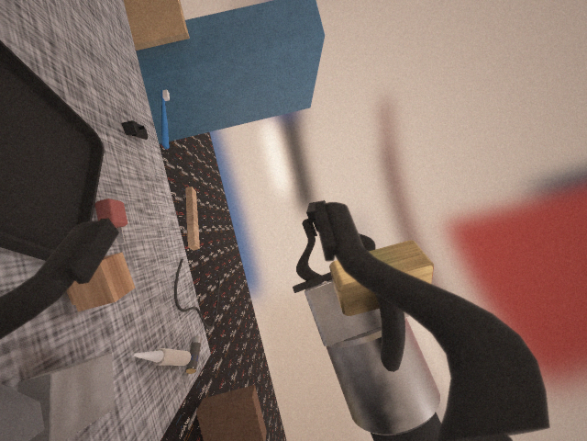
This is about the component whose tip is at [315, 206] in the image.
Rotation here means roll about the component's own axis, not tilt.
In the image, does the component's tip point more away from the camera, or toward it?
Toward

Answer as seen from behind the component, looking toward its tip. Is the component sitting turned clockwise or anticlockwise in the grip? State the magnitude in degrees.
Anticlockwise, 22 degrees
